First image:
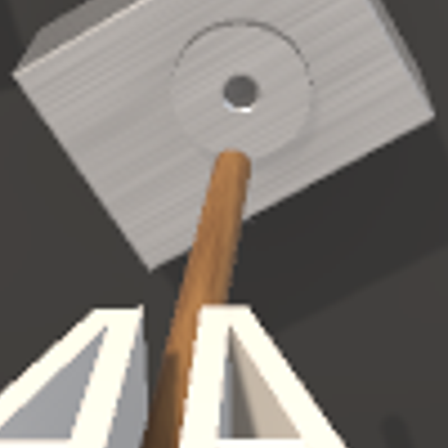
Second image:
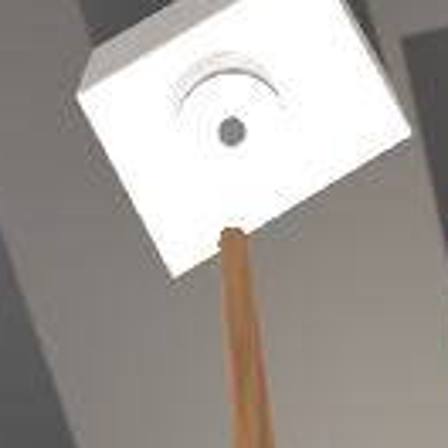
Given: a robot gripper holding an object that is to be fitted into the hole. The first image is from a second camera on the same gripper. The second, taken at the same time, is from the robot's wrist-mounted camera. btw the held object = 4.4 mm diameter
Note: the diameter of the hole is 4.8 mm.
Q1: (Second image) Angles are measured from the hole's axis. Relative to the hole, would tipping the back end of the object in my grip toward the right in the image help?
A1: No
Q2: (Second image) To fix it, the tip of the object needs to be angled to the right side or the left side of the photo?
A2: It needs to be angled to the right side.
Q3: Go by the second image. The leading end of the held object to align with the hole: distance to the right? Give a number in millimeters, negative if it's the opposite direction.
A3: -0.1
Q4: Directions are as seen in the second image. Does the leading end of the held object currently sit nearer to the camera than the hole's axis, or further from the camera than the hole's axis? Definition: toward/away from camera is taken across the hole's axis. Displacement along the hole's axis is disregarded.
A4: Further
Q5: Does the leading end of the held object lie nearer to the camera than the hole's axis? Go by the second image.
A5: No
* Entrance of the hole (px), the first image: (241, 93)
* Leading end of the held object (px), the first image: (232, 167)
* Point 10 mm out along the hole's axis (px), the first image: (239, 117)
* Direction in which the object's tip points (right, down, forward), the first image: [0.02, -0.41, 0.91]
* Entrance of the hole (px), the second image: (232, 132)
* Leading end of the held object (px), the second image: (233, 241)
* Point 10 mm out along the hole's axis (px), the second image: (232, 158)
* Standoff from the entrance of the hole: 32.6 mm
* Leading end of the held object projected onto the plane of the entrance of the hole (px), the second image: (232, 142)
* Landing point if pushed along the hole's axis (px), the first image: (240, 81)
